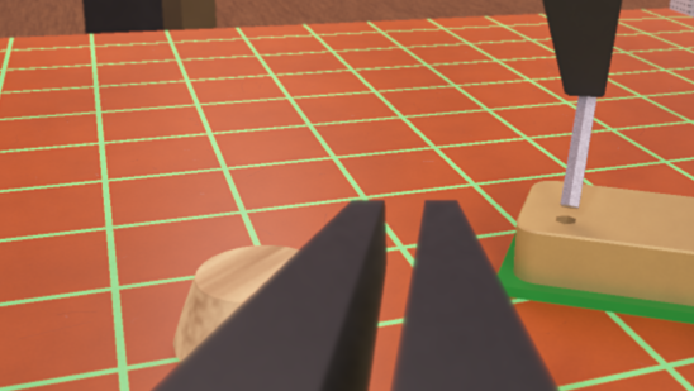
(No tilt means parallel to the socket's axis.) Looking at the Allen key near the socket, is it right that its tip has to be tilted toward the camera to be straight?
No

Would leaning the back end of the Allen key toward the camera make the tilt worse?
No

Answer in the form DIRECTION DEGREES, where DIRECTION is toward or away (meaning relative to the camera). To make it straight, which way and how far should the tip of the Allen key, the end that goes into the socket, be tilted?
away 30

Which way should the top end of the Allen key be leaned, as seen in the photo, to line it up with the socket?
Left

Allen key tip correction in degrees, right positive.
5

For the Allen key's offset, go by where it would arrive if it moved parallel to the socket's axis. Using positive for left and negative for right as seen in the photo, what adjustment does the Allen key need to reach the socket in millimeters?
+1 mm
